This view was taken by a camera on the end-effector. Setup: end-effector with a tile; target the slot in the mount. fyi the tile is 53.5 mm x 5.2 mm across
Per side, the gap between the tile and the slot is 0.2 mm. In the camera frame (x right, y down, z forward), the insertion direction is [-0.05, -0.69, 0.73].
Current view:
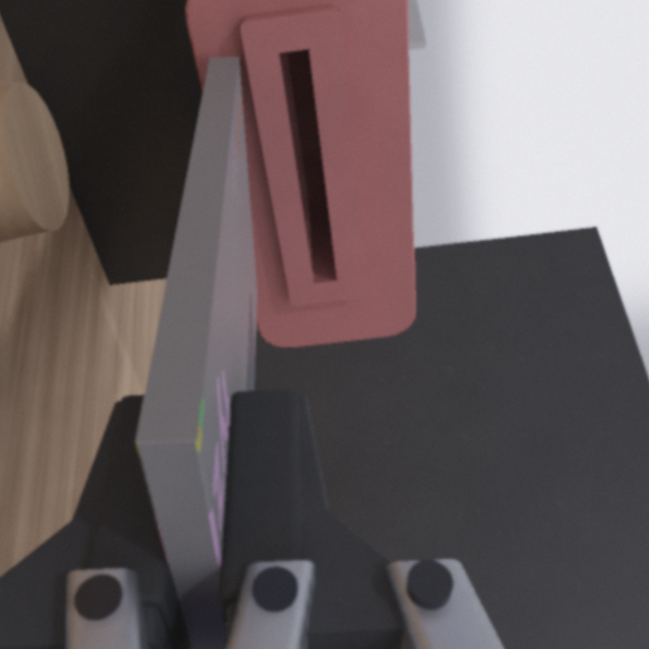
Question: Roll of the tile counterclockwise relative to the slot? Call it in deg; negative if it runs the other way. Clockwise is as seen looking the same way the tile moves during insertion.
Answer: -6
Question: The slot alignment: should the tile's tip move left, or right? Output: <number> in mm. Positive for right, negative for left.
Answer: 16
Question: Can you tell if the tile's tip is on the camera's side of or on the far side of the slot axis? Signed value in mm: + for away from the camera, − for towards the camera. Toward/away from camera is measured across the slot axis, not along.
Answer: 1
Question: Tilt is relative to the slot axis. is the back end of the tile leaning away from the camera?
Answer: no
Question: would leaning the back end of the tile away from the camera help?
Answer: yes
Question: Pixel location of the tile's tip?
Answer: [236, 188]
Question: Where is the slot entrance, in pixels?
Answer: [311, 181]
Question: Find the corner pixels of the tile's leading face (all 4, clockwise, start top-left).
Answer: [209, 57], [238, 56], [257, 292], [234, 292]
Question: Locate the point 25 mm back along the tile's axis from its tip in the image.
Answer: [230, 257]
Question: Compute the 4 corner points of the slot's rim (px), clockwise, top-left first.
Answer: [278, 52], [309, 48], [337, 280], [313, 283]
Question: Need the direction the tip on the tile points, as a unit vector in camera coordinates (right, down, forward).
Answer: [-0.05, -0.66, 0.75]
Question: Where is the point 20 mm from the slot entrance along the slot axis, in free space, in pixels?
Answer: [315, 236]
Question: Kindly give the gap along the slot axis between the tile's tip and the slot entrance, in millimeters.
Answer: 1
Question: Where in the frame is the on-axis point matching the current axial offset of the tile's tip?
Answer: [311, 183]
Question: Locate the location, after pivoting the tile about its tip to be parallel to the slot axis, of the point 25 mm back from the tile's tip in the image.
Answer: [231, 261]
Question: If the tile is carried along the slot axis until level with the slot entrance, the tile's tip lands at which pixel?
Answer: [236, 186]
